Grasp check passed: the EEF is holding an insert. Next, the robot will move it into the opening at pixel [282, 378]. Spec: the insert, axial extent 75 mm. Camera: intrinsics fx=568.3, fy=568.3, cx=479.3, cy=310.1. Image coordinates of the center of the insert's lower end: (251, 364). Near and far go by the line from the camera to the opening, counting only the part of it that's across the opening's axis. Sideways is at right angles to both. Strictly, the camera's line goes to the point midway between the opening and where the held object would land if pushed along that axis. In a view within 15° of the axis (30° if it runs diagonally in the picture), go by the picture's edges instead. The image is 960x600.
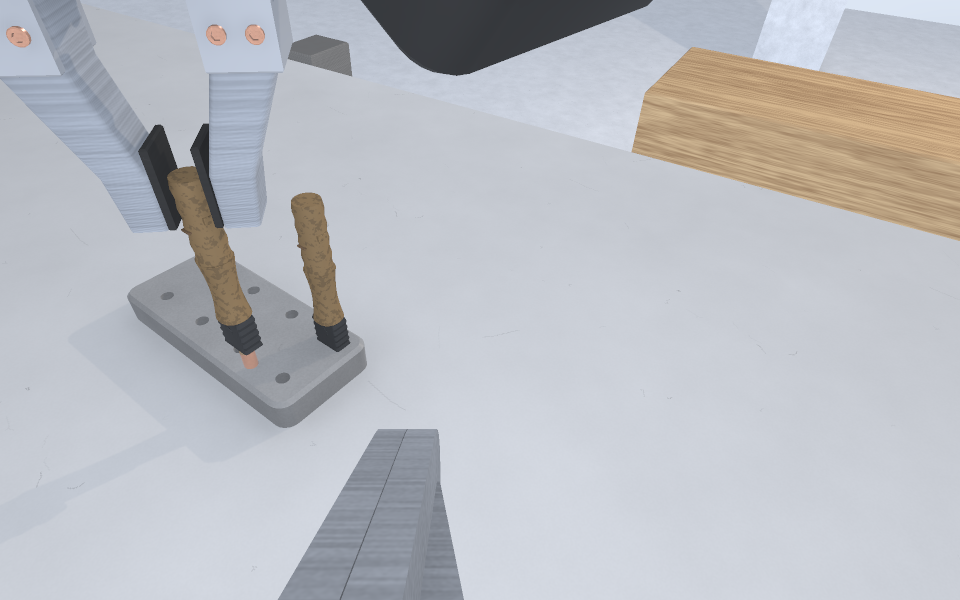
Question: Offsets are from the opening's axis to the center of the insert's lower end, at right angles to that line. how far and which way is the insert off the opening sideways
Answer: 8.7 mm left
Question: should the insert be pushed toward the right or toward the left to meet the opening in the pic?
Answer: toward the right
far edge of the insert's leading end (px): (250, 359)
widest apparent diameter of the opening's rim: 15 px
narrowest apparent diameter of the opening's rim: 10 px
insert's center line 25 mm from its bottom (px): (233, 312)
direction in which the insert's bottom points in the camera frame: [-0.03, 0.75, 0.67]
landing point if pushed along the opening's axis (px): (256, 380)
